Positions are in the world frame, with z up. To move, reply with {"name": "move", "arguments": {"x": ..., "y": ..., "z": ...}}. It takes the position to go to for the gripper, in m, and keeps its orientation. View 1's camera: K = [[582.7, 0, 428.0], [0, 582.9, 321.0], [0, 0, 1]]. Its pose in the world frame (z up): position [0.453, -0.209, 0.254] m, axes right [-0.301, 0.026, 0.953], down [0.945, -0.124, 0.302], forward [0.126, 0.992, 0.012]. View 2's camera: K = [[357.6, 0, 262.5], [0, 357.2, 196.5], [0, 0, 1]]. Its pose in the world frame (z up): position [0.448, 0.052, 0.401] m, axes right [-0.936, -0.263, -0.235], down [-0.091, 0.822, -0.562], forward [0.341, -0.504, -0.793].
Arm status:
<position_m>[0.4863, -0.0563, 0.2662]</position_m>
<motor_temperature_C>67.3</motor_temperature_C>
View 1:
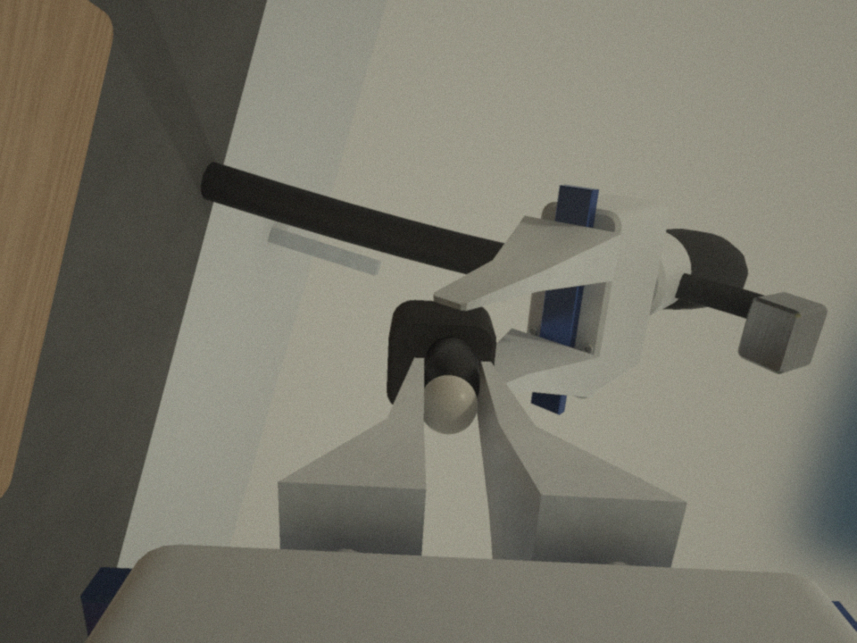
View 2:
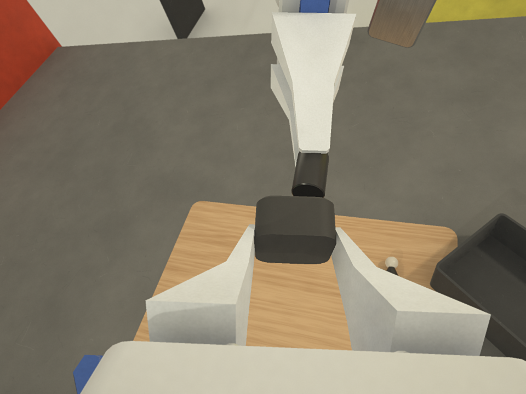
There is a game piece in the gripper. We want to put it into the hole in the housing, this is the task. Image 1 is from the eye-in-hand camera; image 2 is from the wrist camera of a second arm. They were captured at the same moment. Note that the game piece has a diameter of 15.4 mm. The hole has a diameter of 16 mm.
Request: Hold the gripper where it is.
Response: {"name": "move", "arguments": {"x": 0.4863, "y": -0.0563, "z": 0.2662}}
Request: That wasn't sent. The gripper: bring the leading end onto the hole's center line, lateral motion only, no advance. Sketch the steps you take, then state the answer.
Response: Now at [0.4863, -0.0563, 0.2662]
Move by [0.0028, 0.0006, 0.0005]
x: 0.4863 + 0.0028 = 0.4891
y: -0.0563 + 0.0006 = -0.0557
z: 0.2662 + 0.0005 = 0.2667
Answer: {"name": "move", "arguments": {"x": 0.4891, "y": -0.0557, "z": 0.2667}}
